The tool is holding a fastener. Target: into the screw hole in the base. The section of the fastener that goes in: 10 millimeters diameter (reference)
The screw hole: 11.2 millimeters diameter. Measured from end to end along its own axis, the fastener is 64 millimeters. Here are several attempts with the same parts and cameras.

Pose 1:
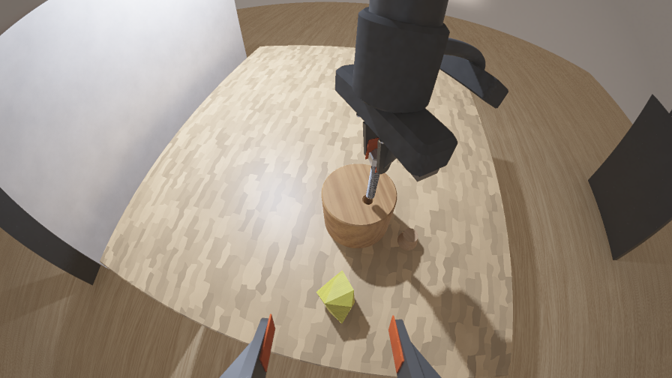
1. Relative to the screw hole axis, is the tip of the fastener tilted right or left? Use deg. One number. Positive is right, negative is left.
-2
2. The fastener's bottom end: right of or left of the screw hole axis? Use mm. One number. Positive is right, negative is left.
1.4
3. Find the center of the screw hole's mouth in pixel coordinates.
(368, 199)
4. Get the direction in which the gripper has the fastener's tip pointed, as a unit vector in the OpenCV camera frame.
[-0.01, 0.60, 0.80]

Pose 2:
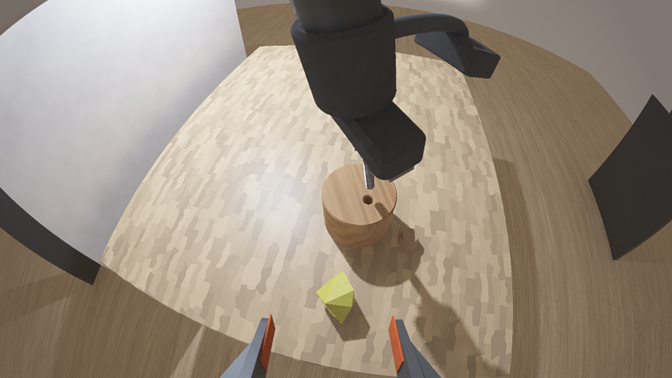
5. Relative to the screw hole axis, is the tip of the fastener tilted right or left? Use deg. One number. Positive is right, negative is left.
8
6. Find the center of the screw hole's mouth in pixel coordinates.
(368, 199)
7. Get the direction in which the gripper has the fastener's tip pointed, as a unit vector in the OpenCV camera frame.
[0.16, 0.55, 0.82]

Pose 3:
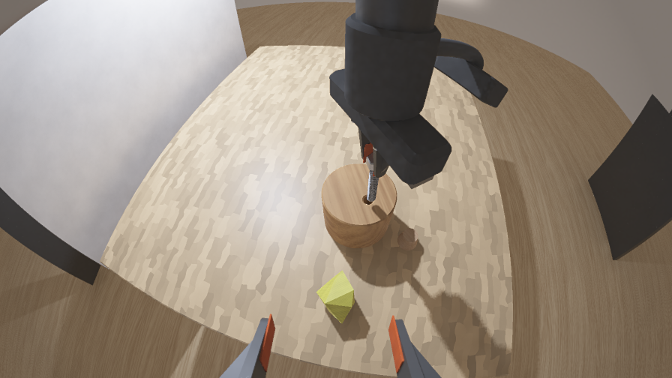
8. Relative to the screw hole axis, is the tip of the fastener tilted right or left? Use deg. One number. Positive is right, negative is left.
2
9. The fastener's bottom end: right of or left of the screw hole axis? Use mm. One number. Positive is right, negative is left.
3.0
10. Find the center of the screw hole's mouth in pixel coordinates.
(368, 199)
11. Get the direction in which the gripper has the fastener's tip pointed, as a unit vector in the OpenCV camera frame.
[0.05, 0.59, 0.81]

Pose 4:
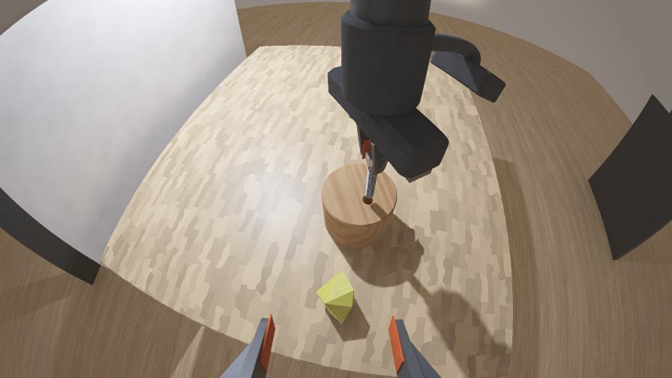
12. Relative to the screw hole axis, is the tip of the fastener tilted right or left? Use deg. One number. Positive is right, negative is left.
0
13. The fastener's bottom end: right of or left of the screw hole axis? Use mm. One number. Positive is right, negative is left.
0.0
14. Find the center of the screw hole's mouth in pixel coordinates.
(368, 199)
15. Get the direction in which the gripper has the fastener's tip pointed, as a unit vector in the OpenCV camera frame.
[0.02, 0.58, 0.81]

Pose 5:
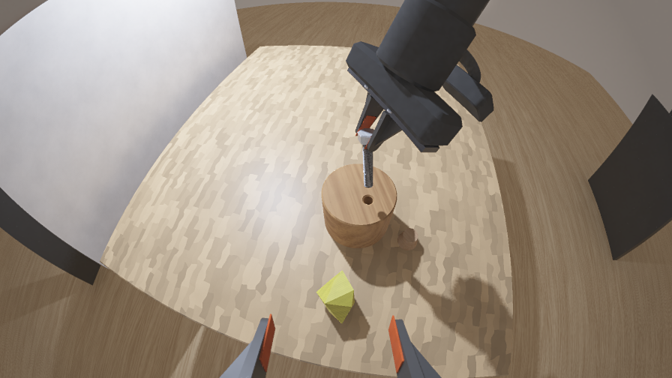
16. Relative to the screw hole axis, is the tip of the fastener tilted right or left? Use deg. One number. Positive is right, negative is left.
7
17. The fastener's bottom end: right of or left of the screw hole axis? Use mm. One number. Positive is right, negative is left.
-2.2
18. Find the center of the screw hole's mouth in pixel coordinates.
(368, 199)
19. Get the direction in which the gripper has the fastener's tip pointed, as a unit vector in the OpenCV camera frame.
[0.10, 0.73, 0.68]

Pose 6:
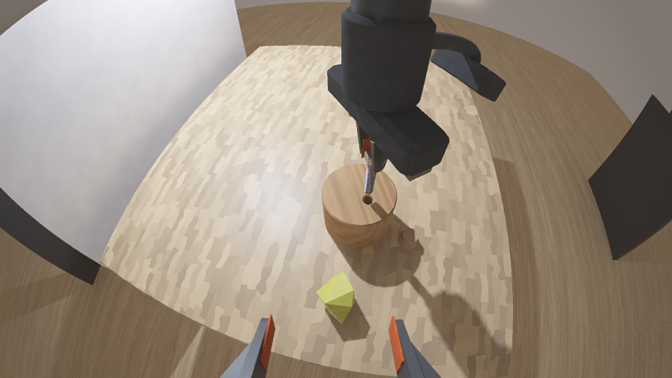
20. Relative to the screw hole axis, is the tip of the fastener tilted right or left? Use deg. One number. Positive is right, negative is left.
-1
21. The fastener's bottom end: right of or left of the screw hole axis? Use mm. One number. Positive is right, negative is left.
-1.6
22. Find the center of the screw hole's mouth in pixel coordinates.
(368, 199)
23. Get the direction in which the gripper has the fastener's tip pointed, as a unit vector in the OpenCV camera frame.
[0.02, 0.53, 0.85]

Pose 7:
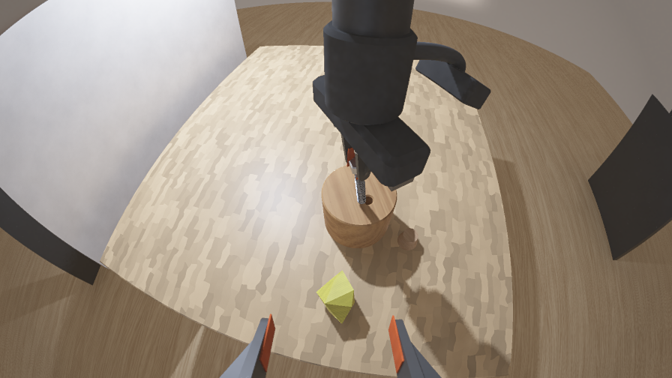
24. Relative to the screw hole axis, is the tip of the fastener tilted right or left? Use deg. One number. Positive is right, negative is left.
6
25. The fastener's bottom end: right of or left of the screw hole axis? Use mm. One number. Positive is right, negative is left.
-7.2
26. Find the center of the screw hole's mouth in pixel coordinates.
(368, 199)
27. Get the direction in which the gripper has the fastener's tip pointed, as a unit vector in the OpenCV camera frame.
[0.13, 0.59, 0.80]
